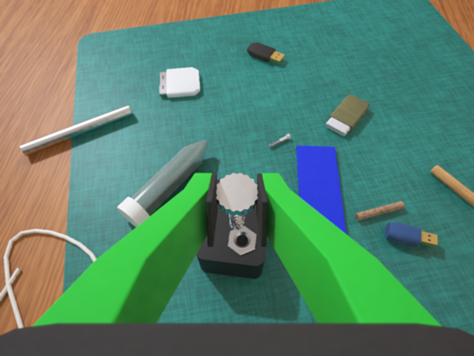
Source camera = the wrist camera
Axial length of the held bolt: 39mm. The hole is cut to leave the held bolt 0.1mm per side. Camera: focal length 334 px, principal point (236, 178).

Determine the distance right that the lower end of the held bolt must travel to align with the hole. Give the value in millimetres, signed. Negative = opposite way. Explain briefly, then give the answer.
Bottom at (237, 223), hole at (242, 239)
Gap along the axis ≈ 41.4 mm
Pushed straight in, it lands at (237, 249)
Its miss has a component of 4.6 px left
Scale that way ≈ 1.52 px/mm
Offset = 4.6 / 1.52 = 3.0 mm
=> 3.0
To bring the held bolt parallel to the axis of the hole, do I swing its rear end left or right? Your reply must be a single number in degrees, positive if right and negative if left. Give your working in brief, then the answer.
Bottom at (237, 223)
30 mm back along its center line: (237, 200)
If it were straight, that would be at (236, 197)
The difference has a component of 0.7 px right
At about 2.14 px/mm, that's 0.7 / 2.14 = 0.3 mm
Its rear end leans asin(0.3 / 30) = 1° that way, so its bottom points left
=> -1
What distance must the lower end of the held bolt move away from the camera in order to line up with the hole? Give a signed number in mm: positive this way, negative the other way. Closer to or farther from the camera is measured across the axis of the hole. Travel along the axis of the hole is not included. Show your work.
Bottom at (237, 223), hole at (242, 239)
Gap along the axis ≈ 41.4 mm
Pushed straight in, it lands at (237, 249)
Its miss has a component of 9.8 px closer to the camera
Scale that way ≈ 1.46 px/mm
Offset = 9.8 / 1.46 = 6.7 mm
=> 6.7
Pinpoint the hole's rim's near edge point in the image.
(242, 245)
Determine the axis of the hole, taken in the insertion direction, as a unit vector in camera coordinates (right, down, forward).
[0.01, 0.52, 0.85]
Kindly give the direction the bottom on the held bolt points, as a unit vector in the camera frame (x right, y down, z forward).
[0.00, 0.48, 0.88]
